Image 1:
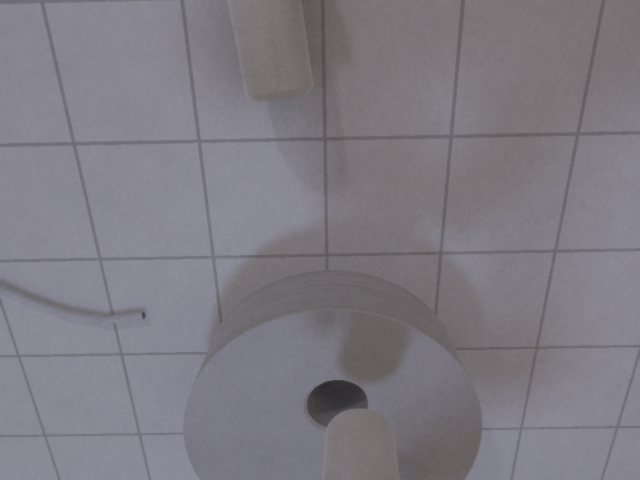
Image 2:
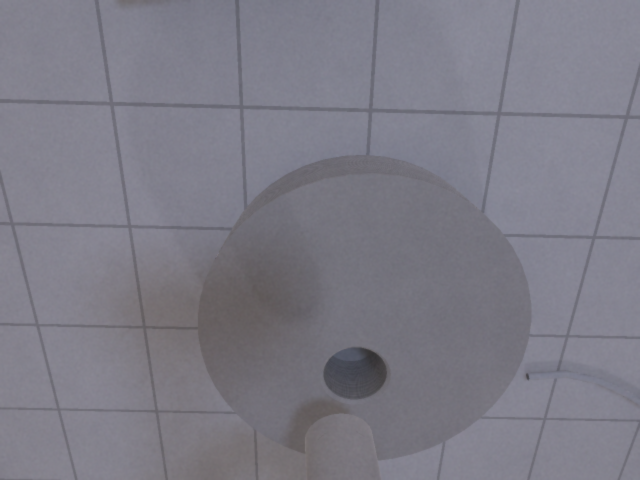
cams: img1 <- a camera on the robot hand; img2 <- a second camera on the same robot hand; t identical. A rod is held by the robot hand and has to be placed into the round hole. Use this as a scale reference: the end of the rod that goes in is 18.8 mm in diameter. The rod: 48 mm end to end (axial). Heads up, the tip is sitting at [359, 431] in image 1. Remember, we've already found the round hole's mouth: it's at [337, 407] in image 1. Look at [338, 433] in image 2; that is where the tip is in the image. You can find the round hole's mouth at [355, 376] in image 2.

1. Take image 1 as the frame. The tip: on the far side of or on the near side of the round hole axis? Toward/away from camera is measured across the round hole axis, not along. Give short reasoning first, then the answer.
Image 1: tip at [359, 431], round hole at [337, 407]
Image 2: tip at [338, 433], round hole at [355, 376]
Let g be the gap along the axis, d the offset away from image 1's camera, and s the offset to the right in image 1
s ≈ 6.1 mm
In image 1 it looks 6.6 mm out along the axis: 0.66 g + 0.75 d - 0.02 s = 6.6
In image 2 it looks 15.0 mm out along the axis: 0.61 g - 0.79 d - 0.06 s = 15.0
Solving: g = 17.2 mm, d = -6.2 mm
Answer: Near side

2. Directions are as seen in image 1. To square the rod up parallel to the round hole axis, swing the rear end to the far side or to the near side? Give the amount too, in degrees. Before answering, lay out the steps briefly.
If it were straight, the rod would be seen about 44° from end-on
It's seen about 41° from end-on
Its rear end leans 44 - 41 = 3° to the near side, so its tip points to the far side
Answer: 3° to the far side

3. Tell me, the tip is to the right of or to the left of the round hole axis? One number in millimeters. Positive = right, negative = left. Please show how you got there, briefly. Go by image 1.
Tip at [359, 431], round hole at [337, 407]
Gap along the axis ≈ 17.1 mm
Pushed straight in, it lands at [355, 390]
Its miss has a component of 19.0 px right
Scale that way ≈ 3.14 px/mm
Offset = 19.0 / 3.14 = 6.1 mm
Answer: 6.1

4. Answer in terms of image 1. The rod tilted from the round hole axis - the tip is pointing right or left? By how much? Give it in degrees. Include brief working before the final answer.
Tip at [359, 431]
10 mm back along its center line: [360, 458]
If it were straight, that would be at [362, 460]
The difference has a component of 2.4 px left
At about 3.86 px/mm, that's 2.4 / 3.86 = 0.6 mm
Its rear end leans asin(0.6 / 10) = 3° that way, so its tip points right
Answer: 3° right
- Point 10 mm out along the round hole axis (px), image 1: [338, 430]
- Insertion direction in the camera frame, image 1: [0.00, -0.38, 0.93]
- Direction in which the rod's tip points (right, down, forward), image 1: [0.07, -0.34, 0.94]
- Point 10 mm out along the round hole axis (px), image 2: [357, 398]
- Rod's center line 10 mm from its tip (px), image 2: [341, 463]
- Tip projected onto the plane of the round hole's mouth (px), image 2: [336, 392]
